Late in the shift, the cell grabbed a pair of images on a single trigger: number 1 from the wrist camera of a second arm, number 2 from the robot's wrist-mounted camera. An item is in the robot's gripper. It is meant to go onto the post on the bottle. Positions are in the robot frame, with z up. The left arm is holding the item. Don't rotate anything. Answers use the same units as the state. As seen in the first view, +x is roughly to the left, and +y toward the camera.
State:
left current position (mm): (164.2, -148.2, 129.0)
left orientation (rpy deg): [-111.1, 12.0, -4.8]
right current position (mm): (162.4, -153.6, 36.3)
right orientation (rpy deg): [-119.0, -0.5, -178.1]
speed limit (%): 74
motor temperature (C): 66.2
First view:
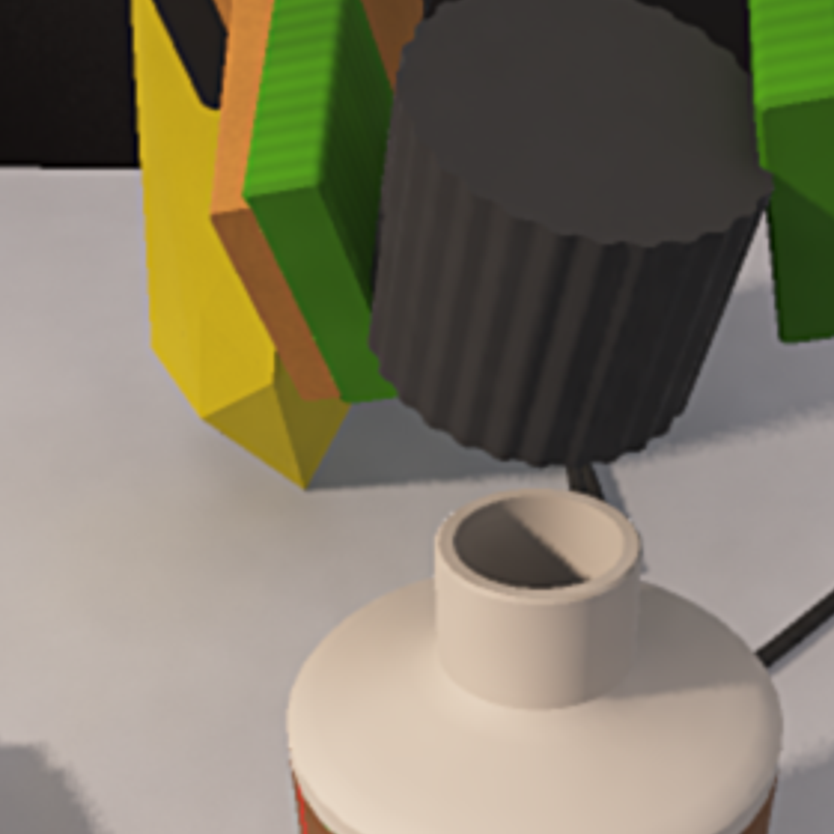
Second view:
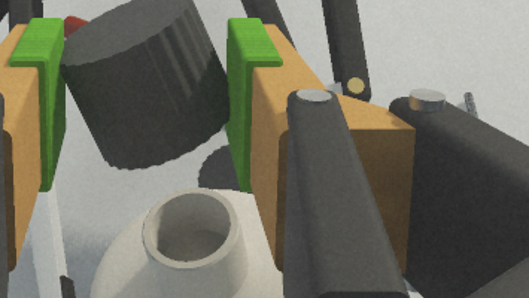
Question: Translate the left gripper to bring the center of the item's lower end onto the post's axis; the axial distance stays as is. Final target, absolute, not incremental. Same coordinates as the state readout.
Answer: (163.4, -153.7, 129.0)
